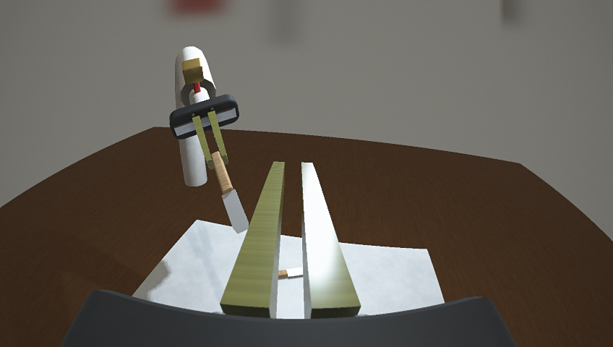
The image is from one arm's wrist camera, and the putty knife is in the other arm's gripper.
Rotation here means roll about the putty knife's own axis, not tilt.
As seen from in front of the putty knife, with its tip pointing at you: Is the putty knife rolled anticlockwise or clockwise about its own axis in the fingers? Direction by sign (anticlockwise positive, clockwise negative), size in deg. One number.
9
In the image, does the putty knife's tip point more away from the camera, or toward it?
Toward
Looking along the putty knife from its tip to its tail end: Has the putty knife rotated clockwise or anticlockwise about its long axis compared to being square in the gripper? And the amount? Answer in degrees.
9° anticlockwise
